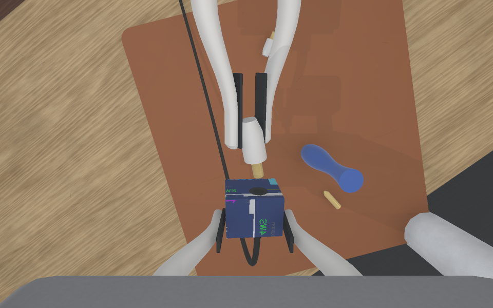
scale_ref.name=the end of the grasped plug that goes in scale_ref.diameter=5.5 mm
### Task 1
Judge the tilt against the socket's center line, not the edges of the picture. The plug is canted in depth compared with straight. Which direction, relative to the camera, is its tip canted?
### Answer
Away from the camera
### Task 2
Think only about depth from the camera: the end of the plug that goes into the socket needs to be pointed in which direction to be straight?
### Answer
Toward the camera
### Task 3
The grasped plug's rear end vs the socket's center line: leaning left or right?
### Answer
Left
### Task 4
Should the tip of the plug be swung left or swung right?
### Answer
It should be swung left.
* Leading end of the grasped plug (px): (258, 176)
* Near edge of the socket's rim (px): (258, 193)
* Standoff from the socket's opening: 8.3 mm
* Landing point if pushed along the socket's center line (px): (258, 191)
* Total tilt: 14°
